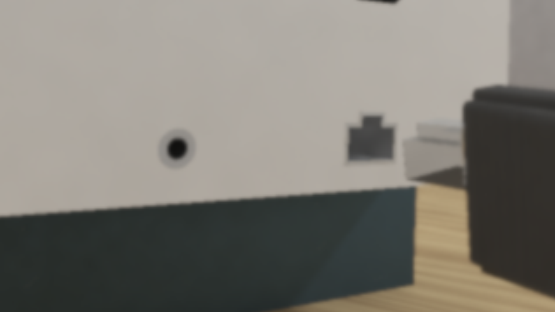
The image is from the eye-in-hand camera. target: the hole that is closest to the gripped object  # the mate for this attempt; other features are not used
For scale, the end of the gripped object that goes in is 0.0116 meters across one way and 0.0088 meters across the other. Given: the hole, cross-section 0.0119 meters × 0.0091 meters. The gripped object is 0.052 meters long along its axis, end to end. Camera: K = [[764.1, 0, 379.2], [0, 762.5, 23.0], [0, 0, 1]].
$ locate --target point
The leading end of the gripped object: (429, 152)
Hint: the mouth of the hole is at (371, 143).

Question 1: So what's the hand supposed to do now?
Turn the gripped object 9.3° clockwise, as seen from its back end. Shift the gripped object 10.0 mm away from the viewer. Then push it straight in.
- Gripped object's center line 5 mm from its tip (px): (449, 155)
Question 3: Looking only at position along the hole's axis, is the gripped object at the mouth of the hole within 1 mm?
No
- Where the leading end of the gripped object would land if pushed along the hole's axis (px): (331, 139)
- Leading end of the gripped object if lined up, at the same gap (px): (470, 156)
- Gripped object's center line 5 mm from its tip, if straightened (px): (449, 155)
